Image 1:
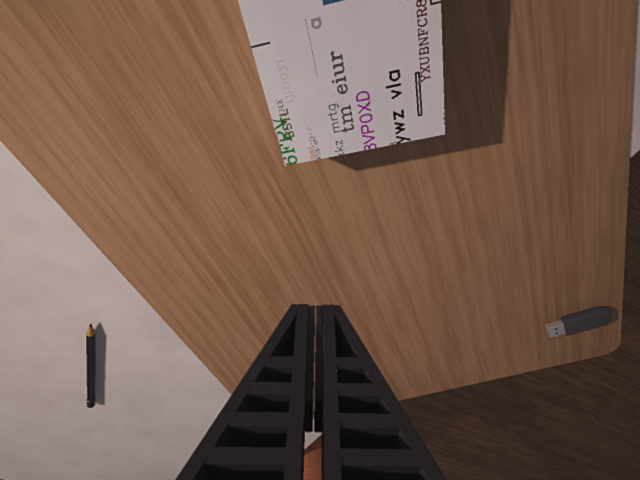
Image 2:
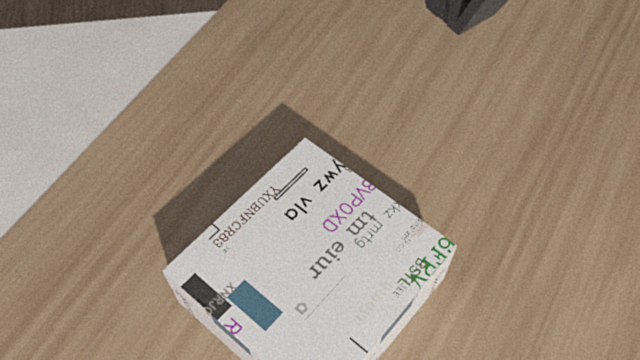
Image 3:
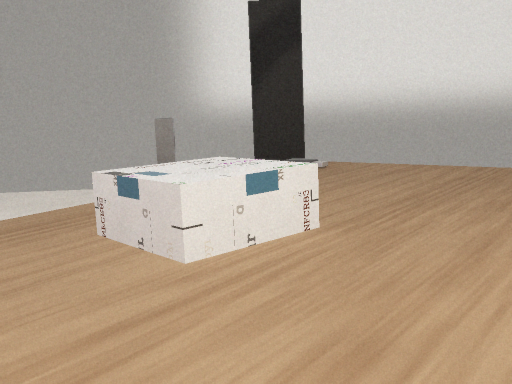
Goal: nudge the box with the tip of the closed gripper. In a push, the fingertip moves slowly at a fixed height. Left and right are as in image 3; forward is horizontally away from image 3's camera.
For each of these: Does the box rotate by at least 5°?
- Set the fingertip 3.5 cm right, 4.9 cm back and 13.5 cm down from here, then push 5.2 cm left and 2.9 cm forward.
No
